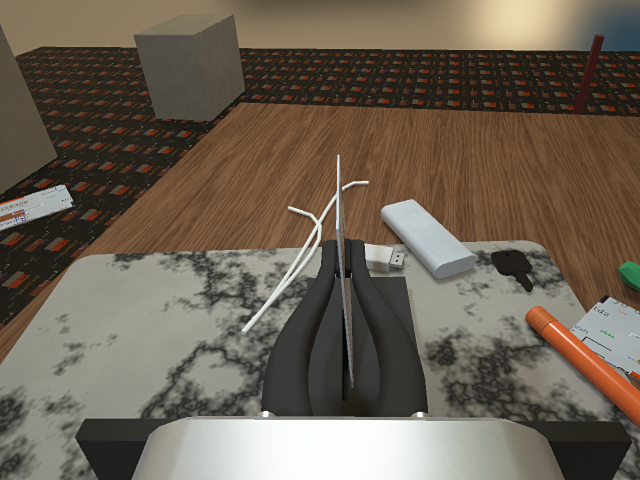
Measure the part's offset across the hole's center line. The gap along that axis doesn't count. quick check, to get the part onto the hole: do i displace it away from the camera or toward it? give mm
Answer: toward the camera, 1.0 mm
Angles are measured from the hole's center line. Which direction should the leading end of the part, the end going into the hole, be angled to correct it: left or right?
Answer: left
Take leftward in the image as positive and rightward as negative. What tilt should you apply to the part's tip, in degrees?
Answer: 3°
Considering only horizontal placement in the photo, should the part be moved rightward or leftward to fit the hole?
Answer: It should be moved leftward.
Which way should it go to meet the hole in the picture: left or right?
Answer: Left
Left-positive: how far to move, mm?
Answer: 3.1 mm
